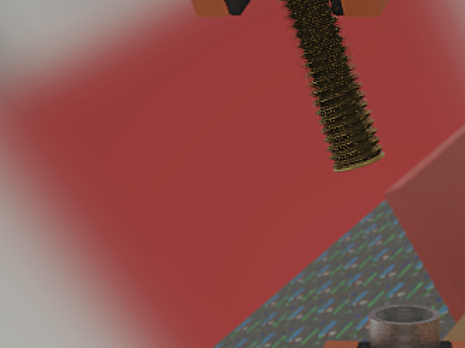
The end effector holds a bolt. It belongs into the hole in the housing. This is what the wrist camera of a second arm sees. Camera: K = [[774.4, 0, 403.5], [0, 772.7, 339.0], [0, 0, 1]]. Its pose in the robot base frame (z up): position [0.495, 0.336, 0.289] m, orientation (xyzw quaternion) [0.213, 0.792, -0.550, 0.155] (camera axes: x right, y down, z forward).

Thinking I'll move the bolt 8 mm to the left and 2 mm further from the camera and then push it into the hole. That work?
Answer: Not yet. That move goes the wrong way. Tilt the bolt's tail end 17° to the right and 5° further from the camera, pivoting on its tip. Move the bolt 8 mm to the right and 2 mm further from the camera. Then slide it straight in.
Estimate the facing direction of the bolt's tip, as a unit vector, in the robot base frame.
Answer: [0.21, -0.04, -0.98]
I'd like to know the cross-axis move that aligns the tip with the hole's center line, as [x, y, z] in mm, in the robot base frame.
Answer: [-7.2, -0.5, -4.0]
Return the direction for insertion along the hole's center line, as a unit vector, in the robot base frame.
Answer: [0.49, 0.00, -0.87]
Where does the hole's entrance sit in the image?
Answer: [404, 314]
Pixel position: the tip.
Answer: [359, 163]
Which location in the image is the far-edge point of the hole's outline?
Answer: [403, 306]
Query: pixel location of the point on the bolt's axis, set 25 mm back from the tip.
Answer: [313, 19]
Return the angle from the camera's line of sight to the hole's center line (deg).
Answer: 74°
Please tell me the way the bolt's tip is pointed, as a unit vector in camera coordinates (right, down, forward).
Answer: [0.28, 0.88, 0.38]
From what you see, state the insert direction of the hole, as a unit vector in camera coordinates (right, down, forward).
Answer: [0.00, 0.95, 0.31]
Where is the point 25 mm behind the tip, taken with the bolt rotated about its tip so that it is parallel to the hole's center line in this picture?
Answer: [356, 13]
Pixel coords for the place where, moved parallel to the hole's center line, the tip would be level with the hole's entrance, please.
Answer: [362, 317]
